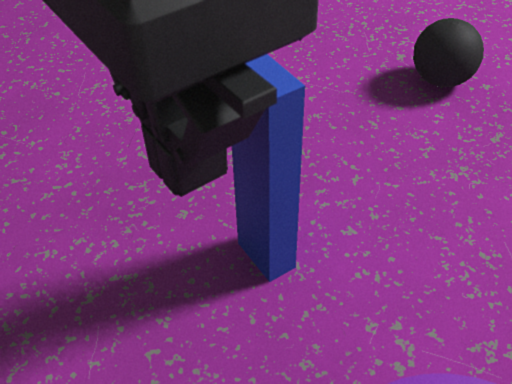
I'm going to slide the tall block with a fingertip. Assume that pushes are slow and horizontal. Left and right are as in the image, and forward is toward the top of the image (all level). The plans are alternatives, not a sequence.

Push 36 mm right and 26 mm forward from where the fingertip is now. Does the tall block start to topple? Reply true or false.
true

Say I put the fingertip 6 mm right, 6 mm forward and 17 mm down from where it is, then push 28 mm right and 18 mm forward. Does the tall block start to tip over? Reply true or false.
true
